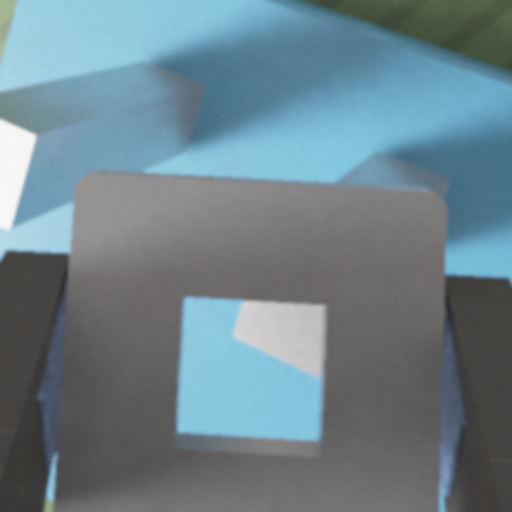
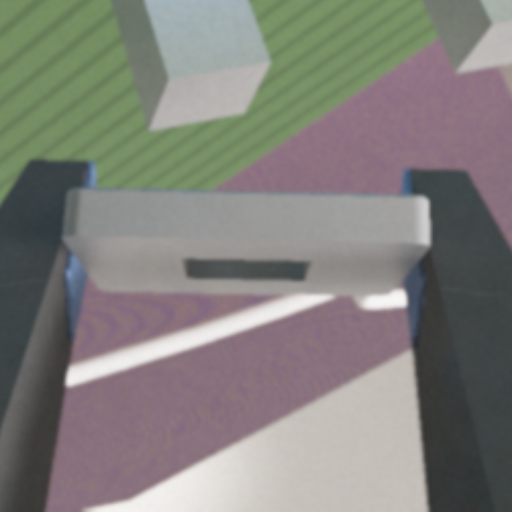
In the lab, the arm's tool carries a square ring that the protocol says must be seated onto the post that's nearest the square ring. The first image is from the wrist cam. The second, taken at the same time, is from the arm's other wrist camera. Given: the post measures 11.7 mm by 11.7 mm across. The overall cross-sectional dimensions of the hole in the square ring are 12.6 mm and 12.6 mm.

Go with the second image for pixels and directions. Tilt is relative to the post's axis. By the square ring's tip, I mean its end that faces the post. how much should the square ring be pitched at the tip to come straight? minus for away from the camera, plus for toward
-5.9°

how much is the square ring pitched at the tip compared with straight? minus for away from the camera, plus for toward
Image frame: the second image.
+5.9°

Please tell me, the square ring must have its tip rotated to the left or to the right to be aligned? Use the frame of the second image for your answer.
To the left.
